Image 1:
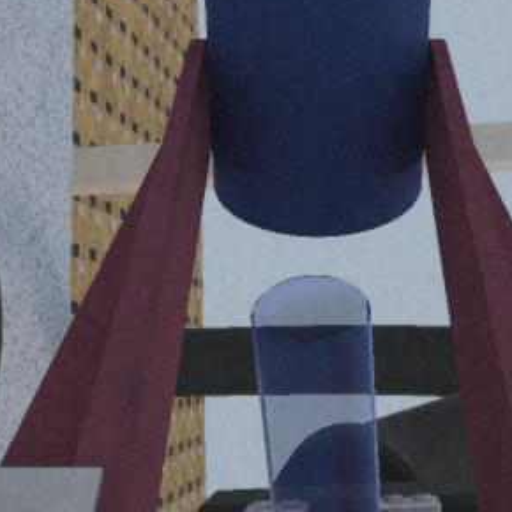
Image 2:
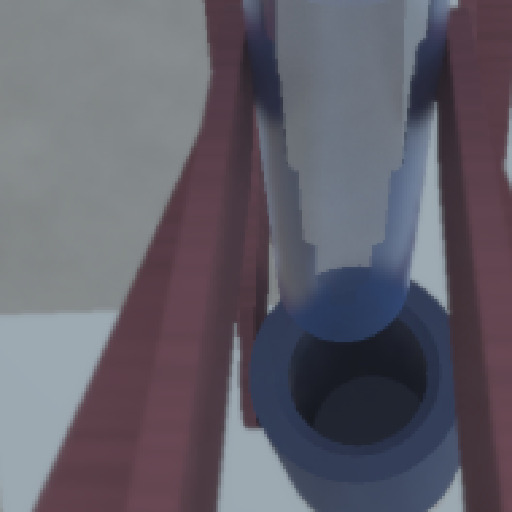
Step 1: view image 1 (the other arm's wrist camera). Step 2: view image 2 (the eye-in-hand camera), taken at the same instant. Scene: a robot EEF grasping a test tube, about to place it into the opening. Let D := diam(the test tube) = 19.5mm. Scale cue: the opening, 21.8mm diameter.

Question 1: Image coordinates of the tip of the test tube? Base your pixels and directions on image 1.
(310, 306)
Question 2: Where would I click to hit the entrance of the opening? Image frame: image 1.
(317, 179)
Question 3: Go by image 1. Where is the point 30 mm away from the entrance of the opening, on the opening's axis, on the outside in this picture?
(317, 328)
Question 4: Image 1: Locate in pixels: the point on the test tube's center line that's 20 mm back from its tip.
(317, 402)
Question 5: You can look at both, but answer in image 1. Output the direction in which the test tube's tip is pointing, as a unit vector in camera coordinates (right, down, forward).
[-0.06, -0.90, -0.43]
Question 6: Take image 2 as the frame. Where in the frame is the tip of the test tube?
(343, 278)
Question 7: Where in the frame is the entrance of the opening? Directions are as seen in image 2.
(357, 371)
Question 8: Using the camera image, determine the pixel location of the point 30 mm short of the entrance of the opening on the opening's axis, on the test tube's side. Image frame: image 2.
(346, 324)
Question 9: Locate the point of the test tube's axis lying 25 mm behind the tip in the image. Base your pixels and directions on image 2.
(344, 228)
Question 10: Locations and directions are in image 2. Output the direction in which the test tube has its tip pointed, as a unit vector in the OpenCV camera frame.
[-0.02, 0.40, 0.91]
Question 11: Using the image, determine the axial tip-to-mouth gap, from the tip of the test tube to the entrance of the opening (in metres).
0.0180
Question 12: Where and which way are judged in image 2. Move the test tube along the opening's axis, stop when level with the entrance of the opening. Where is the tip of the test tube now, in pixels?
(350, 309)
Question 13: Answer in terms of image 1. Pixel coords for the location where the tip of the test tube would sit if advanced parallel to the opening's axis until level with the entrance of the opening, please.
(309, 212)
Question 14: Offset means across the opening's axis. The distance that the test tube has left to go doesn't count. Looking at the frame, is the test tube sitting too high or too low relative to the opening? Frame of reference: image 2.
Too high
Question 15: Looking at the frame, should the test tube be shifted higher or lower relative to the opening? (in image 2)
Lower
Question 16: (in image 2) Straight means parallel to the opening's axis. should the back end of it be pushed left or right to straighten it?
left
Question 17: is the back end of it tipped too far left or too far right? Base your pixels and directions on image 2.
right
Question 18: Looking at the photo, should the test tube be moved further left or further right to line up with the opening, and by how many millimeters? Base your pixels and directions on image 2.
Further right, 1.2 mm
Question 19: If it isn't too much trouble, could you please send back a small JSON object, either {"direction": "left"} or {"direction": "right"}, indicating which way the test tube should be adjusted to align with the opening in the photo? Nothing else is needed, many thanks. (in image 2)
{"direction": "right"}
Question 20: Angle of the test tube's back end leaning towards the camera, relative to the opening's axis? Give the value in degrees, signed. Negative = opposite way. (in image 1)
-0.1
